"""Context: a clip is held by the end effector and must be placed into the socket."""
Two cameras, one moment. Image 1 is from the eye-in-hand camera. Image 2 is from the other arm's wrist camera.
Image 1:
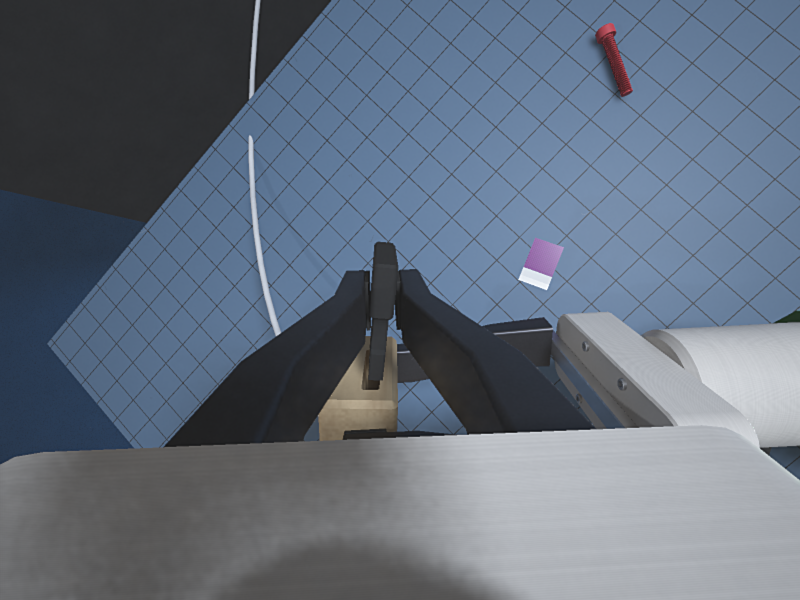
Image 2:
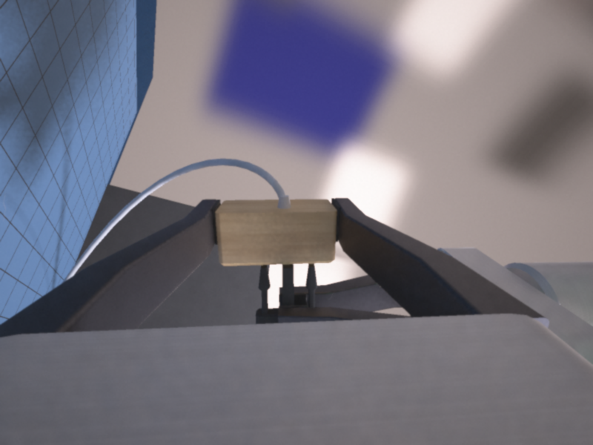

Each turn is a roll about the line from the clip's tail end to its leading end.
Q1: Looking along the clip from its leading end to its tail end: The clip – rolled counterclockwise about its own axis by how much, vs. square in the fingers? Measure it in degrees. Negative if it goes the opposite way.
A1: 0
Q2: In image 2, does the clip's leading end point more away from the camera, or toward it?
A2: toward
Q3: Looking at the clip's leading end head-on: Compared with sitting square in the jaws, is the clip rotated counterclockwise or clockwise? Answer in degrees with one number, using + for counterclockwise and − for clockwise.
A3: 0
